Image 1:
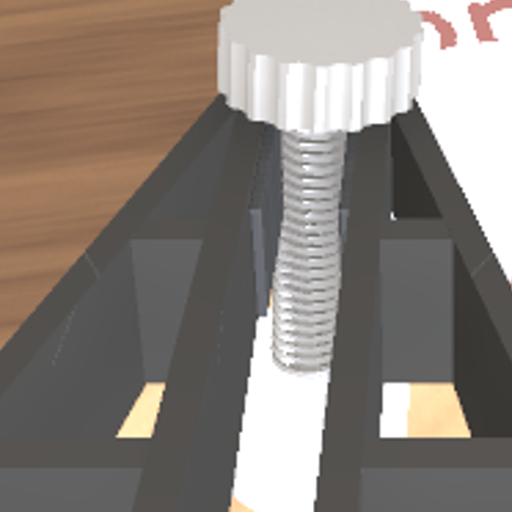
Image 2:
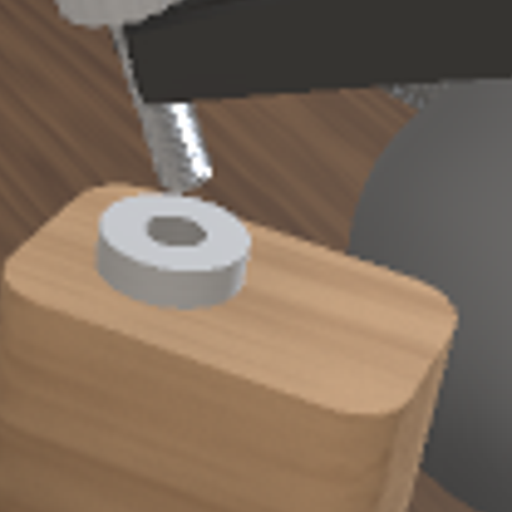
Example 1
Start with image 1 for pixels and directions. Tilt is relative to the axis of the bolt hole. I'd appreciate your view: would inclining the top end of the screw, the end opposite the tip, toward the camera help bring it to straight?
Yes
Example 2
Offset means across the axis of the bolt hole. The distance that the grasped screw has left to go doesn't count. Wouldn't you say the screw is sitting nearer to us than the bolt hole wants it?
Yes
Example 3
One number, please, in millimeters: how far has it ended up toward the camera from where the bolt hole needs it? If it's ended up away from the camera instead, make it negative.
+1 mm
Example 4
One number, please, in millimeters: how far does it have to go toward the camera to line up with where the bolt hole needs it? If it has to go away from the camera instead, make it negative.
-1 mm
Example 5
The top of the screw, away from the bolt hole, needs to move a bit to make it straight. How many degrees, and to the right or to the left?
3° to the left
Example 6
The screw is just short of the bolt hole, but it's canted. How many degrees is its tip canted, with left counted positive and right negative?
+3°
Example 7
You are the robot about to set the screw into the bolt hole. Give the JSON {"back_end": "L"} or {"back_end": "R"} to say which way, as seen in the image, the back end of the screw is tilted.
{"back_end": "R"}
